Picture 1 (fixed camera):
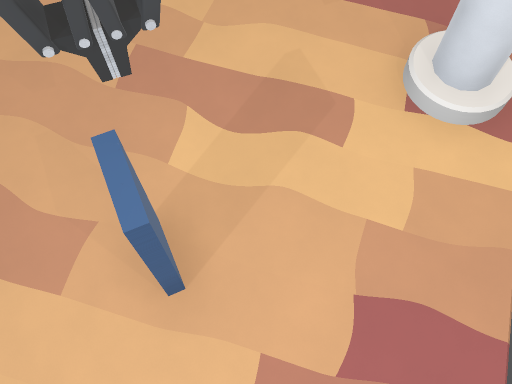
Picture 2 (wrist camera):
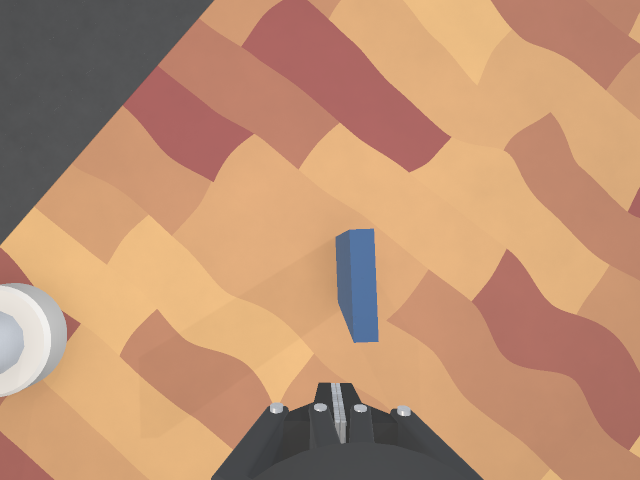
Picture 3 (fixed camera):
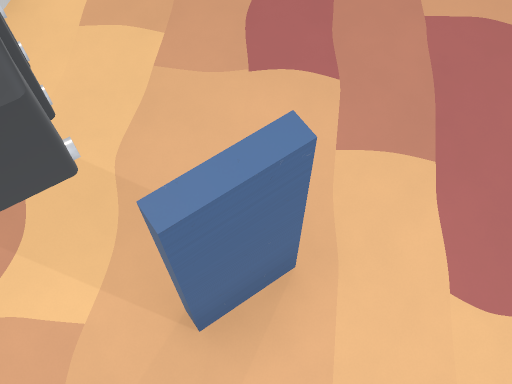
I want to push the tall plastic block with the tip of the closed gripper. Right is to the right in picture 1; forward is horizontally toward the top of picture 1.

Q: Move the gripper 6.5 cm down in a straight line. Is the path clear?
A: Yes
